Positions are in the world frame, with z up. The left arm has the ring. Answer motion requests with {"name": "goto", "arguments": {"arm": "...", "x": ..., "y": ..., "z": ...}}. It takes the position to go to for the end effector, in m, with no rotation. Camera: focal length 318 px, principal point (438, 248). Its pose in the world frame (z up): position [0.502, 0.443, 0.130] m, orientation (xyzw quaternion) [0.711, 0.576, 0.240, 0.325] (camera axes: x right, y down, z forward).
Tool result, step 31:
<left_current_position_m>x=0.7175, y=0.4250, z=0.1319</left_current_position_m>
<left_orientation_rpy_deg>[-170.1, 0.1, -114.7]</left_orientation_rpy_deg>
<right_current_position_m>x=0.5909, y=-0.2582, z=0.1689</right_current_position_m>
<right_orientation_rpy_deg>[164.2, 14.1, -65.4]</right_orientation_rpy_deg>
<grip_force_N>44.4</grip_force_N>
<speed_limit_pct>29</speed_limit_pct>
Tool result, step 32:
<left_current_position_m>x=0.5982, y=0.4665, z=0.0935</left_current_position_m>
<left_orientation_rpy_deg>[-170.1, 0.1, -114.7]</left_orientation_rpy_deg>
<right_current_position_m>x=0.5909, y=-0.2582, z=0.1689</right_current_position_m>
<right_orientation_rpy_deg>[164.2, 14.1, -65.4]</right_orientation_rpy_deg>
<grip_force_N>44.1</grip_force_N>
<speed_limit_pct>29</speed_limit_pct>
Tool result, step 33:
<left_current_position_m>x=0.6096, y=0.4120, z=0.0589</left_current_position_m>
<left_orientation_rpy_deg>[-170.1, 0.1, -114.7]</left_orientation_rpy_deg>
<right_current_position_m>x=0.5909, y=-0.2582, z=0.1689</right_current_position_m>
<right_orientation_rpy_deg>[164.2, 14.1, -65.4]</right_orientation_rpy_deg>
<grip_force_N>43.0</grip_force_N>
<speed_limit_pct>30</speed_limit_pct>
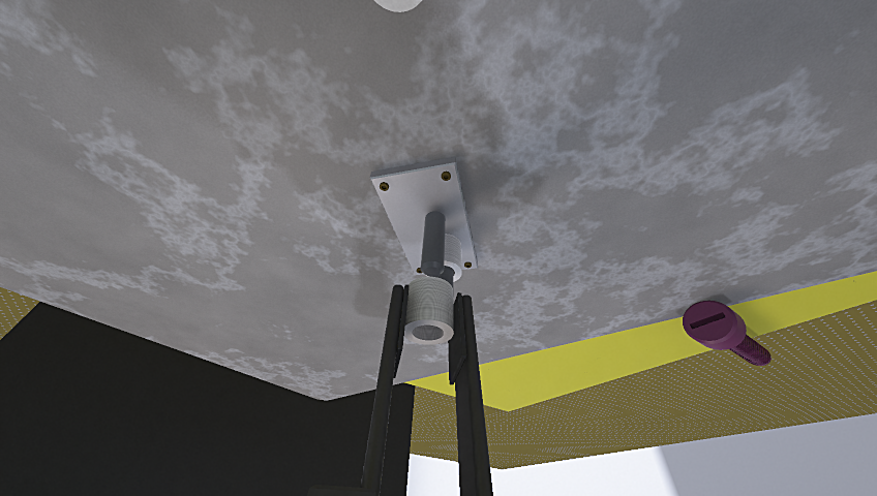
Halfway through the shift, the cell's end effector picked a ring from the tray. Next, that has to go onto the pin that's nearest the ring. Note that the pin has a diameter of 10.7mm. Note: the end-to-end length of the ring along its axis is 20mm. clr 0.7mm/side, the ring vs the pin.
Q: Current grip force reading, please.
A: 43.0 N
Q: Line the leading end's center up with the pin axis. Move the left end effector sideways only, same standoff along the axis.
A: {"name": "goto", "arguments": {"arm": "left", "x": 0.6098, "y": 0.4124, "z": 0.0589}}
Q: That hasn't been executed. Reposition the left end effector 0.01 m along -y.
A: {"name": "goto", "arguments": {"arm": "left", "x": 0.6096, "y": 0.4020, "z": 0.0589}}
